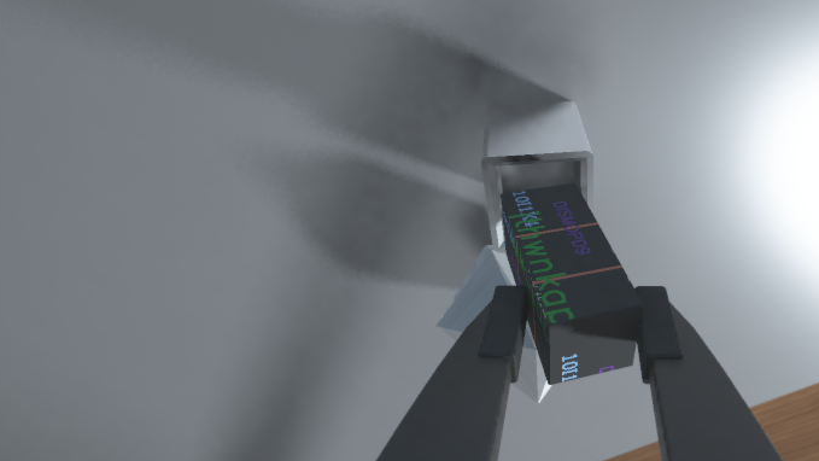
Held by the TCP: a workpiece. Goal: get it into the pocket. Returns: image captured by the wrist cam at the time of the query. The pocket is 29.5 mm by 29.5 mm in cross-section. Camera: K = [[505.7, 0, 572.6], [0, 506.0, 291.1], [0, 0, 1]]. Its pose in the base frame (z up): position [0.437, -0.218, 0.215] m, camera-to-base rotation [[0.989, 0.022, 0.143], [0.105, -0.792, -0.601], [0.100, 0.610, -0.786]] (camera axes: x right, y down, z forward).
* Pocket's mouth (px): (540, 204)
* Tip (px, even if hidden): (539, 218)
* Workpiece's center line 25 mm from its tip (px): (558, 265)
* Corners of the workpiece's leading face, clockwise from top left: (501, 193), (573, 183), (572, 240), (506, 251)
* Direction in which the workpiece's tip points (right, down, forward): [-0.29, -0.67, 0.68]
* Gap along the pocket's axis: 9 mm
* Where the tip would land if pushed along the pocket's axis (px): (538, 206)

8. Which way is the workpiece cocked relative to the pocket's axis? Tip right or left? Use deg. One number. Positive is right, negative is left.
-10.9

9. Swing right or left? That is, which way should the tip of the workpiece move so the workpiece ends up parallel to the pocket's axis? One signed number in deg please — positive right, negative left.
10.9

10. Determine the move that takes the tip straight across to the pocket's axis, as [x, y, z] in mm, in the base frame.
[1.0, 0.6, 0.0]

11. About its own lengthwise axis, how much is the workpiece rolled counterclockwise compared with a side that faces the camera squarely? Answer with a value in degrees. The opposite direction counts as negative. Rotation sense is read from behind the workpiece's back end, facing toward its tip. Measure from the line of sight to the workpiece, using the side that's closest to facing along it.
-17.4

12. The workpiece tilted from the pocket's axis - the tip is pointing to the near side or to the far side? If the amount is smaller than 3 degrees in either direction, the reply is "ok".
Near side

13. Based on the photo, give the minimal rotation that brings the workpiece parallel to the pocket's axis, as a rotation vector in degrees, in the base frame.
[-5, -12, 0]

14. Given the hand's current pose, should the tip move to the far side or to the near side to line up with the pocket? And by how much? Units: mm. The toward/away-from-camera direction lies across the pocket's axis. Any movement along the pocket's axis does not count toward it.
0 mm

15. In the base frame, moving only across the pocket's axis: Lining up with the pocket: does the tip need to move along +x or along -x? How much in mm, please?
1 mm +x
